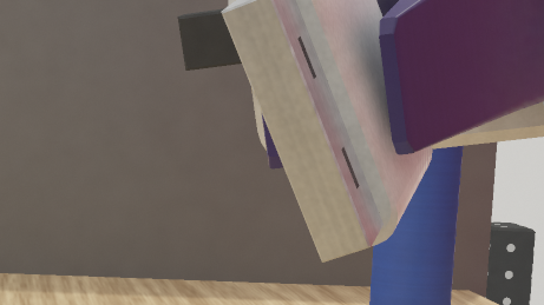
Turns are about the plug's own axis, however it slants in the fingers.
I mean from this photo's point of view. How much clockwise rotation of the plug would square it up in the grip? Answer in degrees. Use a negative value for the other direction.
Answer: 13
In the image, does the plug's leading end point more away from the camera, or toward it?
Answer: toward
